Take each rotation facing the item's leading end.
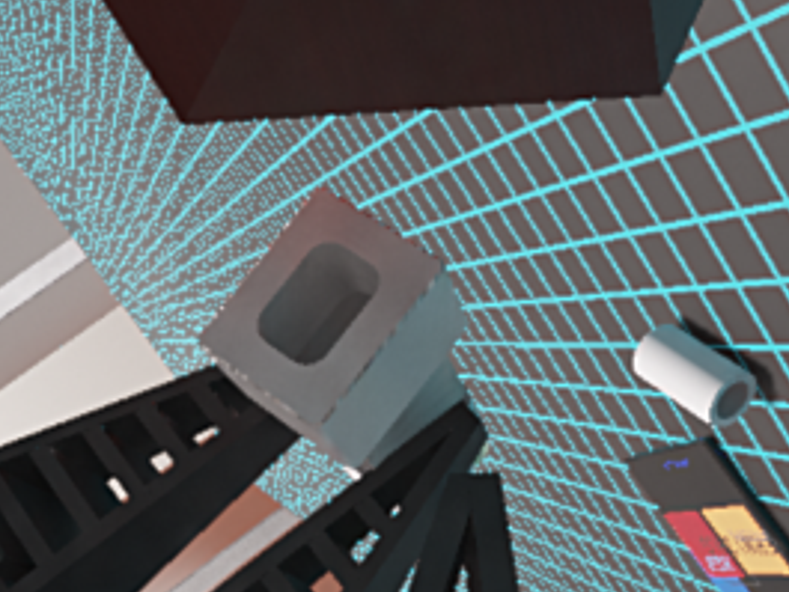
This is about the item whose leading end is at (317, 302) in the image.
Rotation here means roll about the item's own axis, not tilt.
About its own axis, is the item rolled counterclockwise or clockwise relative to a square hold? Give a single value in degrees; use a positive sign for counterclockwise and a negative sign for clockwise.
13

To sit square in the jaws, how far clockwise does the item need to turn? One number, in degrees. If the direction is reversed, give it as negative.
13
